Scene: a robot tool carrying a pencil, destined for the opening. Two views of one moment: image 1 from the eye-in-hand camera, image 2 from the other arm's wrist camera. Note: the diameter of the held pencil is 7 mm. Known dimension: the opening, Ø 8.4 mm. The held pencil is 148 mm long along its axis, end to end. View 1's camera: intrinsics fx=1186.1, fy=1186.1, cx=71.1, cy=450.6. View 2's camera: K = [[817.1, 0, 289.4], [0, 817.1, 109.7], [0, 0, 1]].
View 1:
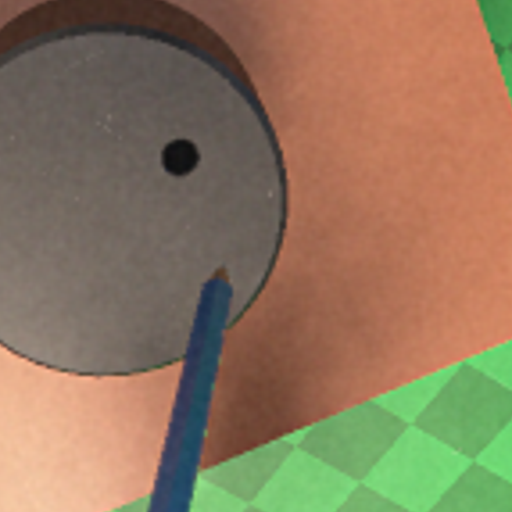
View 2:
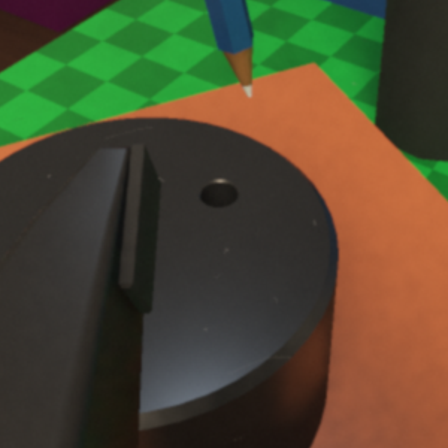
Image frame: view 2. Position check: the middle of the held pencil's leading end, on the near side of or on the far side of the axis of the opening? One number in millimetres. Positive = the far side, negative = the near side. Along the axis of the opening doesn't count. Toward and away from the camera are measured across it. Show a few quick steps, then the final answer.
View 2: leading end at [249, 96], opening at [219, 193]
View 1: leading end at [223, 264], opening at [180, 157]
Let g be the gap along the axis, d the offset away from view 2's camera, and s the offset to the right in view 2
s ≈ 6.6 mm
In view 2 it looks 17.7 mm out along the axis: 0.74 g + 0.68 d - 0.02 s = 17.7
In view 1 it looks 23.2 mm out along the axis: 0.29 g - 0.95 d + 0.15 s = 23.2
Solving: g = 35.6 mm, d = -12.5 mm
So: -12.5

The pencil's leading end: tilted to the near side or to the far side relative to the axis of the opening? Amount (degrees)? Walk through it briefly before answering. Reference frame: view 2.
If it were straight, the pencil would be seen about 54° from end-on
It's seen about 50° from end-on
Its back end leans 54 - 50 = 4° to the near side, so its leading end points to the far side
So: Far side, 4°
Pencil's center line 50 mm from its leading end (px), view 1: [195, 391]
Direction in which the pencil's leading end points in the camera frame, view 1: [0.20, -0.57, 0.79]
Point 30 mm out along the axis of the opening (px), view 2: [215, 83]
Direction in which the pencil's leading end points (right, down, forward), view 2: [0.15, 0.73, 0.66]
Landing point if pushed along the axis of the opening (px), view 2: [250, 233]
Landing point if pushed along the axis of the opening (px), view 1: [210, 208]
